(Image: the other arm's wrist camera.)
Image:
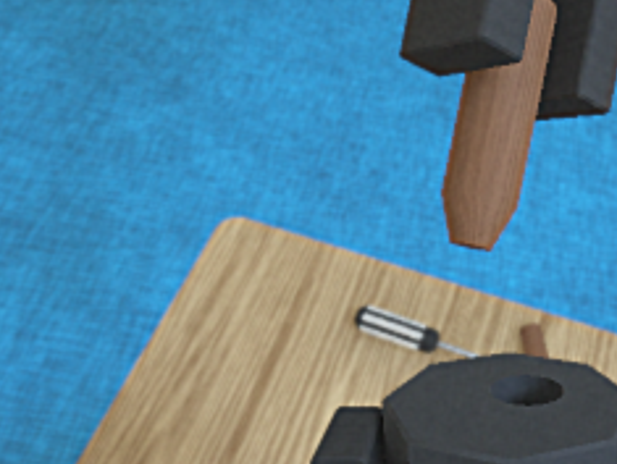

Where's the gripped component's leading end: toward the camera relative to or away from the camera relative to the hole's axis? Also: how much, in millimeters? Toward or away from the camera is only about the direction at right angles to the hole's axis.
3.3 mm toward
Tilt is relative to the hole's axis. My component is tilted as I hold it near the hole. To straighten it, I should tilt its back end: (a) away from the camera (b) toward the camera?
b
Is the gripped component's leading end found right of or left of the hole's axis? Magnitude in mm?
10.3 mm left
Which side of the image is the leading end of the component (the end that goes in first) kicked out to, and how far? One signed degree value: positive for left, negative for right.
11°
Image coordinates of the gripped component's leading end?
x=470, y=246
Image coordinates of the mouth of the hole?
x=526, y=389
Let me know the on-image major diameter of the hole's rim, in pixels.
74
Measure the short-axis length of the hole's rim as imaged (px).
30
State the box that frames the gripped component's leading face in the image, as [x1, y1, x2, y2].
[449, 241, 490, 251]
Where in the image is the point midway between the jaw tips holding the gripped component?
x=507, y=86
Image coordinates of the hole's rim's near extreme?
x=528, y=405
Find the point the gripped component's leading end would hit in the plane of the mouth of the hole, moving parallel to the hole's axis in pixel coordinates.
x=471, y=396
